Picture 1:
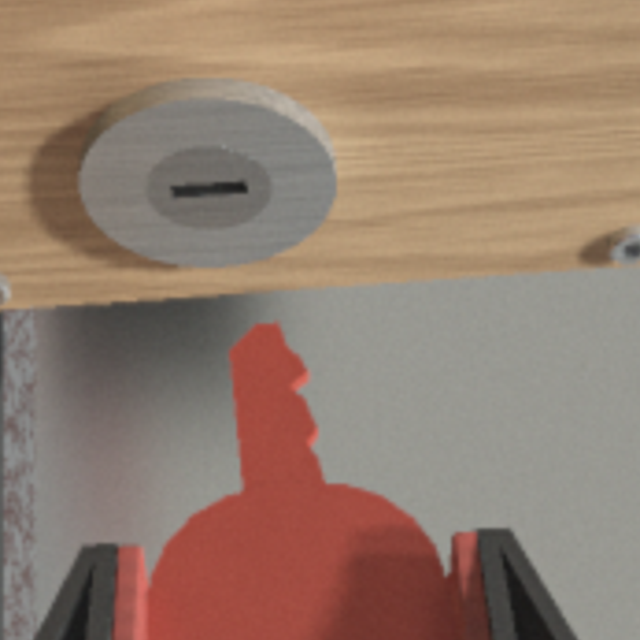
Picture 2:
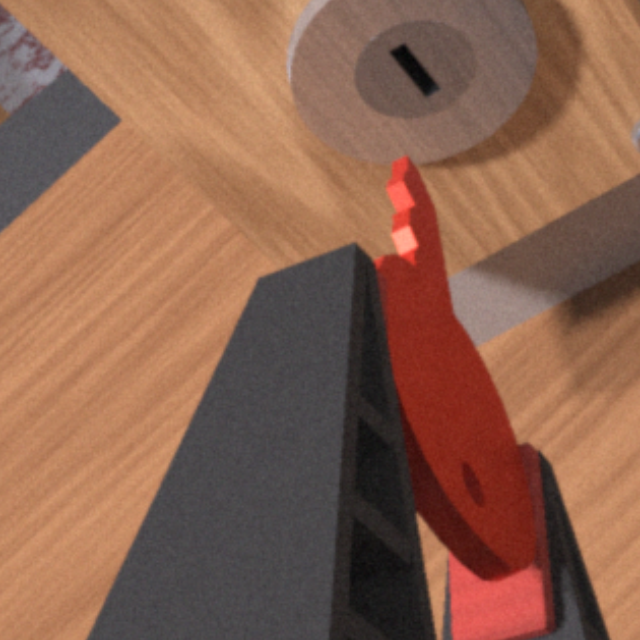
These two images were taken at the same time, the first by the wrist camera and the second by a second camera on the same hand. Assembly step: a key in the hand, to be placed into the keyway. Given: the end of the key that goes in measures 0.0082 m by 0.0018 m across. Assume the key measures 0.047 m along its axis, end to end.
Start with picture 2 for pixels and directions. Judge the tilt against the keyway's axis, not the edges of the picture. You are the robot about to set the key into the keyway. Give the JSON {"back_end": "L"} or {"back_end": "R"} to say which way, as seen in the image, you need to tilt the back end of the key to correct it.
{"back_end": "R"}
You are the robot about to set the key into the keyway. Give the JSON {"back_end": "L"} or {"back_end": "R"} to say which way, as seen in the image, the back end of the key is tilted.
{"back_end": "L"}
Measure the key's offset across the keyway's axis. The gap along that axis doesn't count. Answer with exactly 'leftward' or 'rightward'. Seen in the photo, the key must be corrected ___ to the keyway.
rightward
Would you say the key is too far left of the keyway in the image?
Yes
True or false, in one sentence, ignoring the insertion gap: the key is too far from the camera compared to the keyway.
False, it is not too far from the camera.
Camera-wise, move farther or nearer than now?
Farther
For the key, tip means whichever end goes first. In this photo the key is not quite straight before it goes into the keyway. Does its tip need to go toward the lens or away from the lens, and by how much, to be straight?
Toward the lens, 3°
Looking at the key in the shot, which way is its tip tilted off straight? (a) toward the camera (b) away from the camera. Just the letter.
b
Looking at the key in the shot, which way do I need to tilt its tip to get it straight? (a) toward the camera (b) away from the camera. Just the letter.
a
